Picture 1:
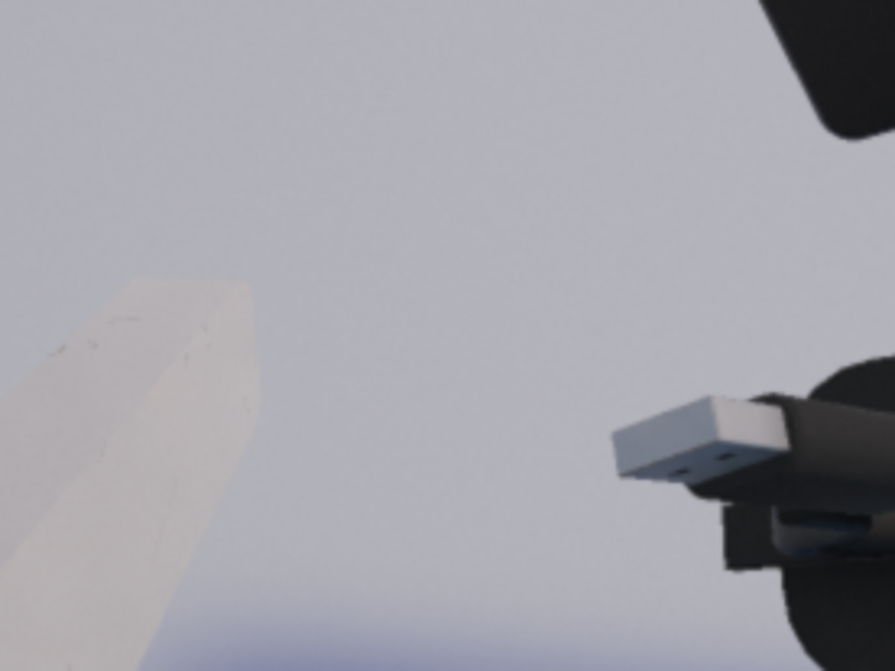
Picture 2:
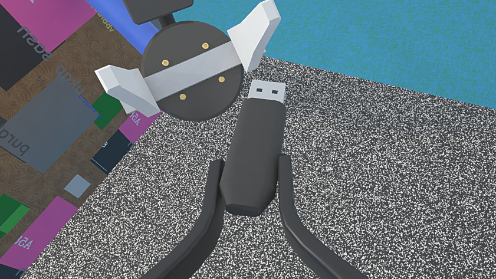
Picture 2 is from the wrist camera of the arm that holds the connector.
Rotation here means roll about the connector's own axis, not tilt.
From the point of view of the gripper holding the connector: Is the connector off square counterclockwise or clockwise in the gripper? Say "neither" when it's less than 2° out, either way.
clockwise

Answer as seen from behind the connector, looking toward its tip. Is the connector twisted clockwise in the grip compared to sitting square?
yes

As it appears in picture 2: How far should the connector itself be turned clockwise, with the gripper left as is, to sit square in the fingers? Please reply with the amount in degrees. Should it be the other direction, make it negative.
-10

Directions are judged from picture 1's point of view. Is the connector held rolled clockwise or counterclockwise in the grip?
counterclockwise
